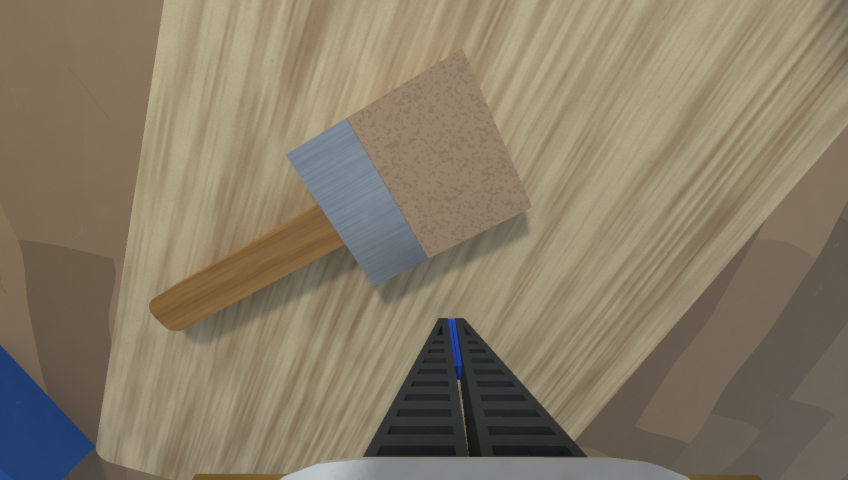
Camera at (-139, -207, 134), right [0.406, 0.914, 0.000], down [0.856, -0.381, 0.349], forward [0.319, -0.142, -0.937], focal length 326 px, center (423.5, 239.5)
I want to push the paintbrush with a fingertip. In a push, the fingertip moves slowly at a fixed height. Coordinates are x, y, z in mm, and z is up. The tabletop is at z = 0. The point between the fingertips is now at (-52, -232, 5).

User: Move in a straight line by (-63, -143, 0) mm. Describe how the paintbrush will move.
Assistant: It slides along with almost no turn.

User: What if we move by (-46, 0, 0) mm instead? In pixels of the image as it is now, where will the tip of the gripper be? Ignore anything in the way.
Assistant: (408, 239)

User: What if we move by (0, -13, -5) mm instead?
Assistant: (425, 327)
